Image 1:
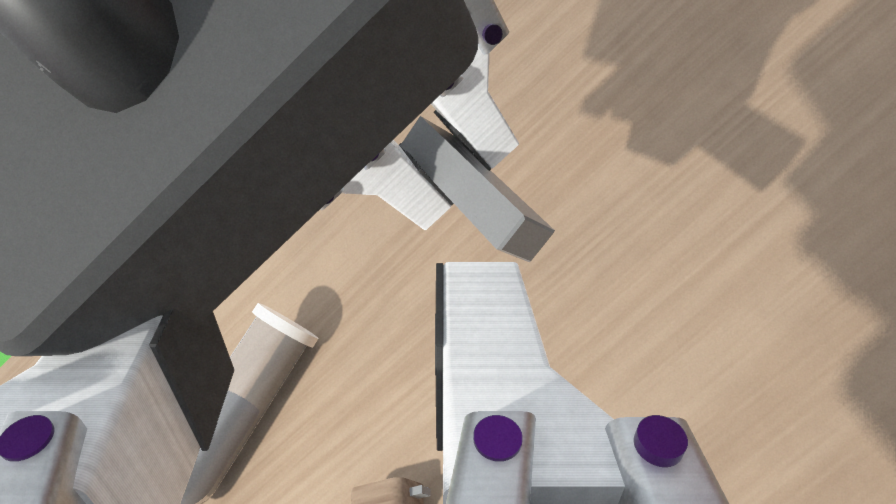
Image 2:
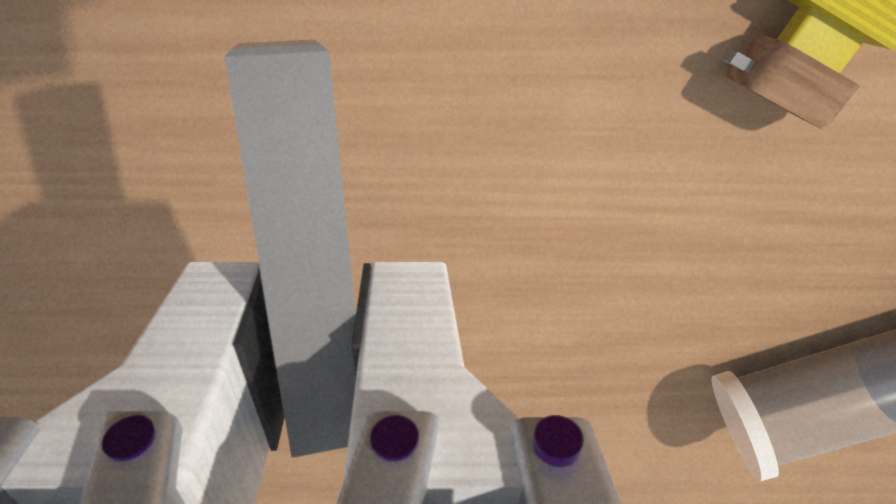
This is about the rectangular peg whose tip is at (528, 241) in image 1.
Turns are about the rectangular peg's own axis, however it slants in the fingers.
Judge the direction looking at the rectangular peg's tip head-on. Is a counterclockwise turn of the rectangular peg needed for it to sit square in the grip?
no
